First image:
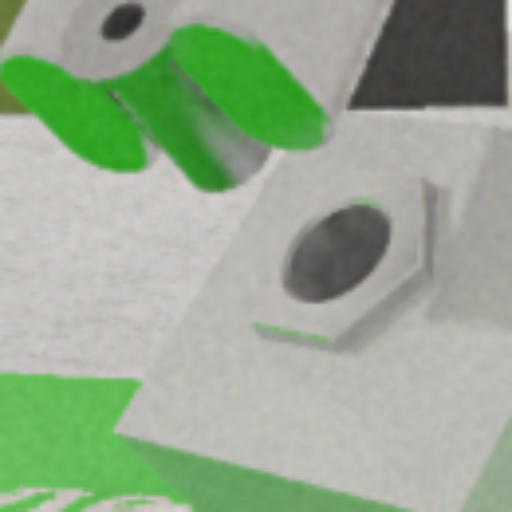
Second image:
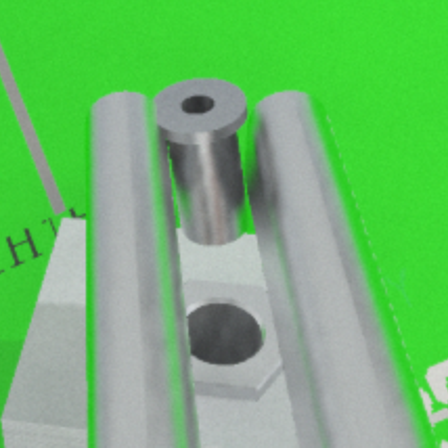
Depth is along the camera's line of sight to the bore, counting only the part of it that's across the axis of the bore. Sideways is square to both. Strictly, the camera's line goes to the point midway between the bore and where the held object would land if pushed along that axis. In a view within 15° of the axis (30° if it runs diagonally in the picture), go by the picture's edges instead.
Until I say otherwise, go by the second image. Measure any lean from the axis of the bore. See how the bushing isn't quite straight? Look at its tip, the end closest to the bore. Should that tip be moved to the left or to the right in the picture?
Left
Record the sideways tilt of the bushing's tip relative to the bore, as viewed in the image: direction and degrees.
Right, 6°
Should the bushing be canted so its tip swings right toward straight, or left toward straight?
Left
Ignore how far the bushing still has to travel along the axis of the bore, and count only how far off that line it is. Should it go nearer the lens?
Yes
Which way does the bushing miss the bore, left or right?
left
